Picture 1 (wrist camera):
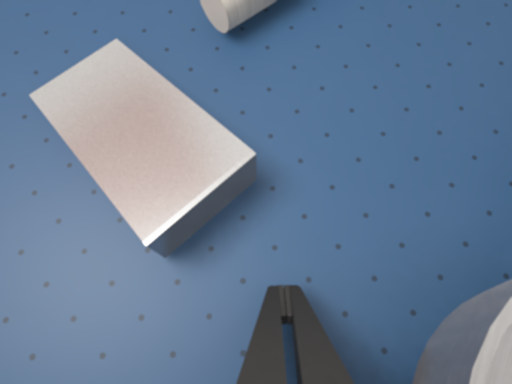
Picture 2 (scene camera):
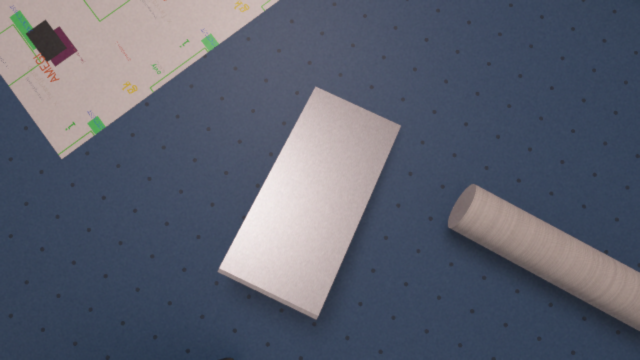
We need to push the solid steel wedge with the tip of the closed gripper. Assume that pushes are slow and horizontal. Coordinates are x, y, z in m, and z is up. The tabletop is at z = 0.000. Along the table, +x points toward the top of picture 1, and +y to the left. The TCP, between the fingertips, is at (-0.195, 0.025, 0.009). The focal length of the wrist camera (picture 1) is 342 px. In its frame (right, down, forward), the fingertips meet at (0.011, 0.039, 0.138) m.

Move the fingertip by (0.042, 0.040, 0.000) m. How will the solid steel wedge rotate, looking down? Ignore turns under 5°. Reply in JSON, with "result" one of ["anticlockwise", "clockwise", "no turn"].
{"result": "no turn"}

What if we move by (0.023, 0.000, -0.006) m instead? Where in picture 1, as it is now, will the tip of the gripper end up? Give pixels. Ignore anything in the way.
(281, 236)
